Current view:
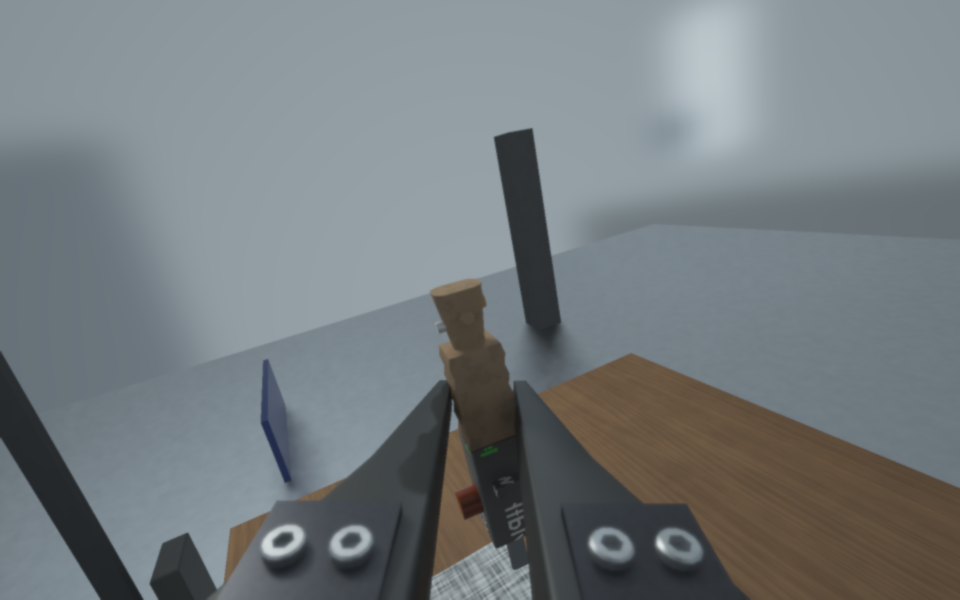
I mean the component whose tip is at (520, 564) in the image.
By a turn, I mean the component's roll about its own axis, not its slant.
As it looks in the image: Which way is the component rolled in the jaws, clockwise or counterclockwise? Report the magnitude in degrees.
19 degrees counterclockwise

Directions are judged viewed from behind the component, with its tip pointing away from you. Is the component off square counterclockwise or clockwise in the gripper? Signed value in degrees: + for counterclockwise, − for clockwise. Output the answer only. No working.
19

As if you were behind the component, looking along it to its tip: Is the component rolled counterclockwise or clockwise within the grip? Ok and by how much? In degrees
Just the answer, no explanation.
19 degrees counterclockwise

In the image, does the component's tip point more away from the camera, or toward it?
Away

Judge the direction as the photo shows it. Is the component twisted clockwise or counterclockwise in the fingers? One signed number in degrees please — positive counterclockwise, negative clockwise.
19
